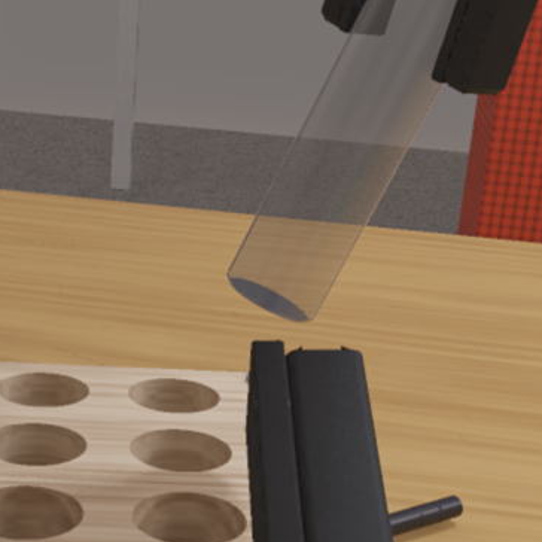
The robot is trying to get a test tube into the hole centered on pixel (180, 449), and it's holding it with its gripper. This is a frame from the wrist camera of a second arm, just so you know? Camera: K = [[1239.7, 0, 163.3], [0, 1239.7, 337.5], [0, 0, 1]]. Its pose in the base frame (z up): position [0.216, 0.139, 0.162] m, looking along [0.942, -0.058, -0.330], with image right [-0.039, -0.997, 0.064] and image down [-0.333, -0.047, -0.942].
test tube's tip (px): (268, 299)
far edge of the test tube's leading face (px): (267, 288)
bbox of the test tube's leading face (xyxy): [228, 277, 308, 322]
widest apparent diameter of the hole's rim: 103 px
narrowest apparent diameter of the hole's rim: 43 px
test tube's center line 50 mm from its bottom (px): (398, 54)
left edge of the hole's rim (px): (129, 445)
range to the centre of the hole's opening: 25.3 cm
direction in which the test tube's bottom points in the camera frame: [-0.43, 0.85, 0.29]
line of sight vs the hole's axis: 66°
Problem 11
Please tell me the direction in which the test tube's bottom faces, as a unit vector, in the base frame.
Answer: [0.01, 0.37, -0.93]
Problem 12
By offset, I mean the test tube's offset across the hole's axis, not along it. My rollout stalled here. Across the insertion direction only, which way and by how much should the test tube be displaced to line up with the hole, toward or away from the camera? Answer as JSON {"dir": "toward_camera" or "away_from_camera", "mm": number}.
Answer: {"dir": "away_from_camera", "mm": 6.8}
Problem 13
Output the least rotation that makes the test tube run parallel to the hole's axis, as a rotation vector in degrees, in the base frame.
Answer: [-22, 1, 0]
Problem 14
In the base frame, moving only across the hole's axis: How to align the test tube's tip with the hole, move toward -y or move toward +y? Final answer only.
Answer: +y
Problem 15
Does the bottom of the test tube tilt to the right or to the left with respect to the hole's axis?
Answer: left
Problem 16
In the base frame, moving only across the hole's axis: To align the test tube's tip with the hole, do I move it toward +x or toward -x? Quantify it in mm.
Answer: +x, 8.5 mm
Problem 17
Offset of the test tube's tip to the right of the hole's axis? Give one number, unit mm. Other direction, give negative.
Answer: 14.5
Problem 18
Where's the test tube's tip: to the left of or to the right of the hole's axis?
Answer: right
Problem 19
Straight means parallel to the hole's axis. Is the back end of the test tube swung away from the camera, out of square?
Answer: Yes
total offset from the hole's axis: 16.1 mm
